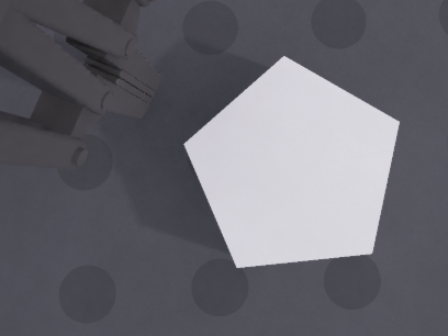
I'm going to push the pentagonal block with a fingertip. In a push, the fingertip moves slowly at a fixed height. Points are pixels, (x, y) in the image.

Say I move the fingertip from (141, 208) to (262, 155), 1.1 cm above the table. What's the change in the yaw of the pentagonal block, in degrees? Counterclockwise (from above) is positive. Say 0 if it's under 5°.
-25
